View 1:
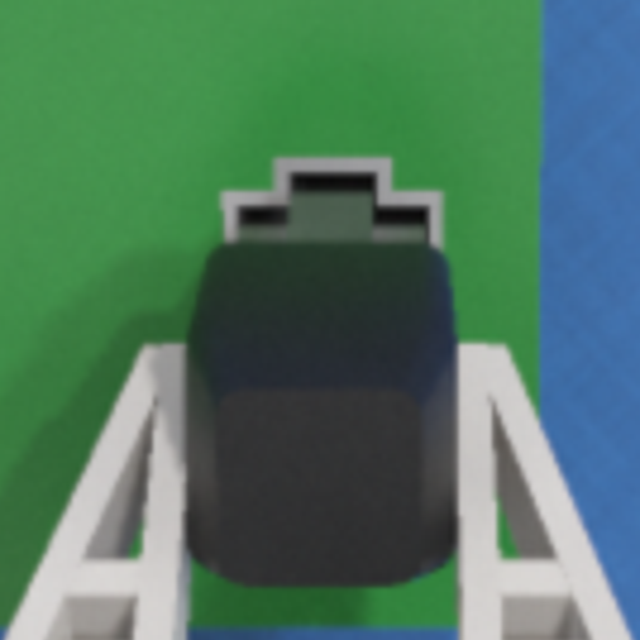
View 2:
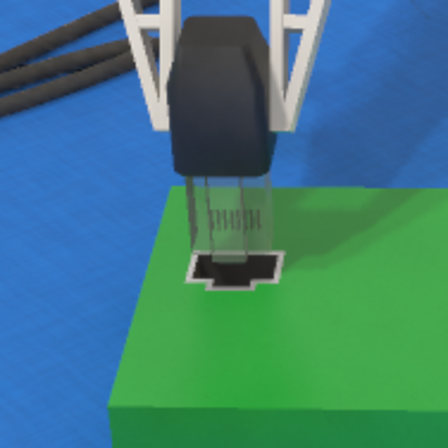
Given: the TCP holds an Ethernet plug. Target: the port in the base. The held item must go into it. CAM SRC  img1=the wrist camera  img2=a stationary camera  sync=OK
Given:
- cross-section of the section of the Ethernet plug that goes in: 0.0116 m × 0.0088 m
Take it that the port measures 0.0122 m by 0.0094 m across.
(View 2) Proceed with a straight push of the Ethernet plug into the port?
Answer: Yes. It's lined up and straight, so push it straight in.
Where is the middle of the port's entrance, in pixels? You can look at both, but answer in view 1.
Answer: (332, 260)
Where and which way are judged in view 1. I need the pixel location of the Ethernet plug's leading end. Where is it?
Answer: (331, 278)
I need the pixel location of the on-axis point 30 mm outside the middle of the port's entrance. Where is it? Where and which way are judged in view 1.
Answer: (323, 425)
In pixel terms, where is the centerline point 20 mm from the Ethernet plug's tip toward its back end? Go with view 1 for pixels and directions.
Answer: (325, 386)
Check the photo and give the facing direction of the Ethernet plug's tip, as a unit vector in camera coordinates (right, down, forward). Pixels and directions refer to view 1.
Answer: [0.00, -0.07, 1.00]
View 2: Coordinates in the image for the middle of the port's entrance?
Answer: (235, 266)
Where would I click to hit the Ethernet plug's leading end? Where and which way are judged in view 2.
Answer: (233, 244)
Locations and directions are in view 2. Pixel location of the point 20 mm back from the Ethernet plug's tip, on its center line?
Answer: (224, 125)
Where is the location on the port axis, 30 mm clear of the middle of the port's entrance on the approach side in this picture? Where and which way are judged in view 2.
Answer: (220, 87)
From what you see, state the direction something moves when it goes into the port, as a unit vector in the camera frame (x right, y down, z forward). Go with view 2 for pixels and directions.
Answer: [0.03, 0.82, 0.58]
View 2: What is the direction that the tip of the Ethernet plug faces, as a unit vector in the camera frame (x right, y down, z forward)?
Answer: [0.03, 0.82, 0.58]
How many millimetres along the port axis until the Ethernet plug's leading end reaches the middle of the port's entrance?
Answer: 4.0 mm
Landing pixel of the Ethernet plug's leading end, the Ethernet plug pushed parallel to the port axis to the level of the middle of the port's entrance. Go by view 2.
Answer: (235, 267)
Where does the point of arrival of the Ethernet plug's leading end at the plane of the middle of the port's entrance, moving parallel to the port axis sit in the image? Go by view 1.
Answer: (332, 260)
